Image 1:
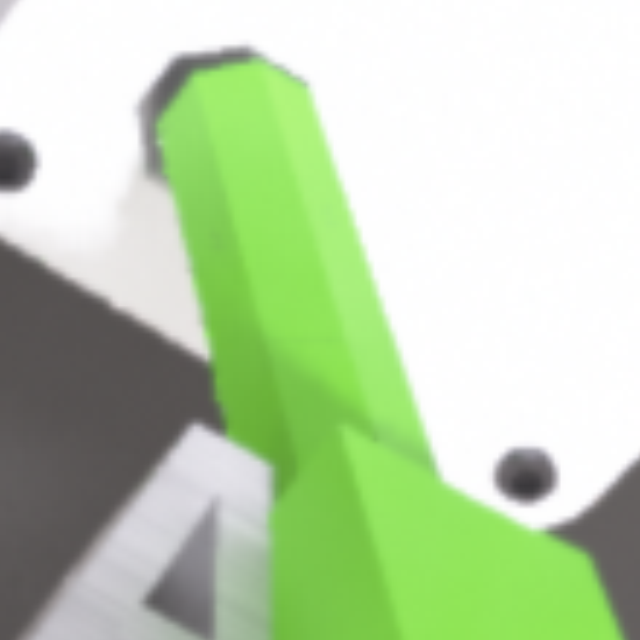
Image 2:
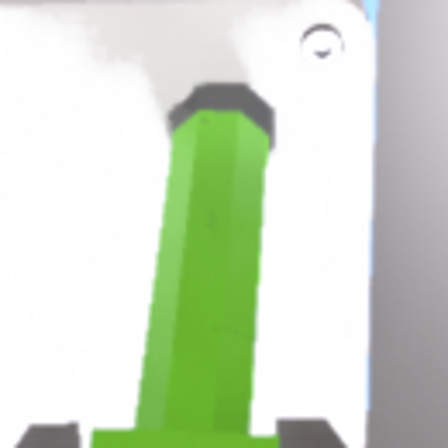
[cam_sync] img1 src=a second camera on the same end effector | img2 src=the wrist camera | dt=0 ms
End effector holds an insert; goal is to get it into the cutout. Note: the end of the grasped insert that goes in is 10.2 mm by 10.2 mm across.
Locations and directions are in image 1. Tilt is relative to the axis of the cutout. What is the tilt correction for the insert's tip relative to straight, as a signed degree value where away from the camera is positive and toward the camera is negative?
-3°

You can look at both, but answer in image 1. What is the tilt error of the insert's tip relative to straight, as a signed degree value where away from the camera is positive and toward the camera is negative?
+3°

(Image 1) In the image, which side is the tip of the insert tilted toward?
Left

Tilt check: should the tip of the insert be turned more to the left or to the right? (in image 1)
right

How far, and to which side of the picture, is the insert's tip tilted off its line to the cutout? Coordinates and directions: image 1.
8° to the left

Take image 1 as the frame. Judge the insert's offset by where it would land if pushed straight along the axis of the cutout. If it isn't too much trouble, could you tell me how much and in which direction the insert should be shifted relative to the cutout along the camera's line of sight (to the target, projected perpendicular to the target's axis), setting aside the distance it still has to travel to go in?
0.7 mm away from the camera

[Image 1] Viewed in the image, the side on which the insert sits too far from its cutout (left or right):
Right

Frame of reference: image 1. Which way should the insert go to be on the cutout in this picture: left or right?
left

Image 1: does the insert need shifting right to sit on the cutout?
no
